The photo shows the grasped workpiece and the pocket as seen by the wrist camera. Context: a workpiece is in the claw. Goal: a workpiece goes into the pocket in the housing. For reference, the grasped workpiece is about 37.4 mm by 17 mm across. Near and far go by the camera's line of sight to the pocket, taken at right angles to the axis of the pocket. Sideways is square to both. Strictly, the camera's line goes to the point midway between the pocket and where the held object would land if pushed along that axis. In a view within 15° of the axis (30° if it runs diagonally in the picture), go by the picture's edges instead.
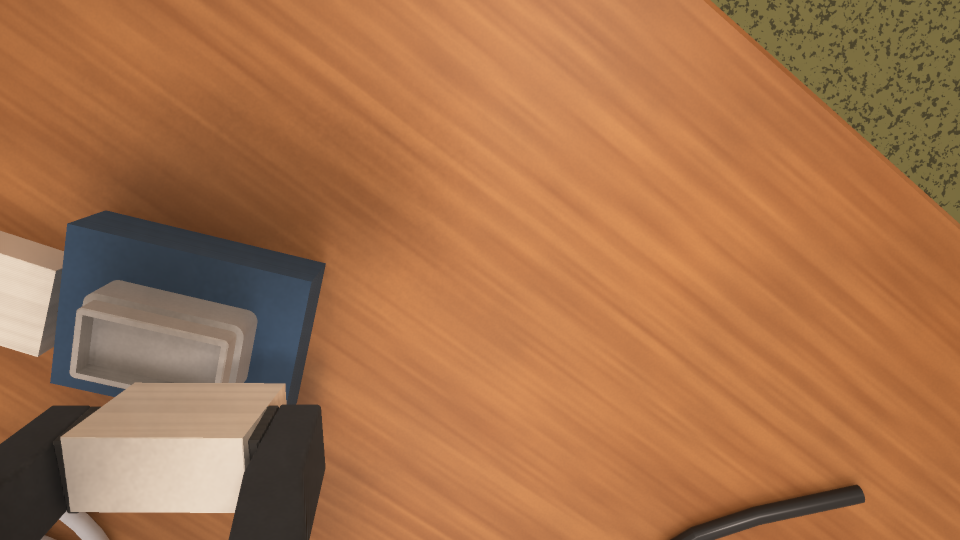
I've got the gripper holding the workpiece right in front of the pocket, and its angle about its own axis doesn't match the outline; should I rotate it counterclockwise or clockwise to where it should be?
Rotate it 14° clockwise.

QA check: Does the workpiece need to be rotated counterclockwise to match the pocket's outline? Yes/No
No

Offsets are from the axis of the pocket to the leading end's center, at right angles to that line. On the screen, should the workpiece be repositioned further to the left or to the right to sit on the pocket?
It should be repositioned further to the left.

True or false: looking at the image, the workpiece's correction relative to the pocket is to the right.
False

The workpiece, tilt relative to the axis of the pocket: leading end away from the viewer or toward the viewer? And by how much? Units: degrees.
away, 1°

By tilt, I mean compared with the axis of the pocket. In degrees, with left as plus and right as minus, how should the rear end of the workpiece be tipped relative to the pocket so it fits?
-3°
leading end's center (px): (212, 414)
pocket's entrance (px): (148, 359)
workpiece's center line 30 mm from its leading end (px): (156, 474)
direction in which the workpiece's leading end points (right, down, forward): [0.01, -0.21, 0.98]
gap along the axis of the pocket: 23.7 mm
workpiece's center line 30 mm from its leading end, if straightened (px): (161, 481)
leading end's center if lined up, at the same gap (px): (105, 396)
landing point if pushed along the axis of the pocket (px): (242, 375)
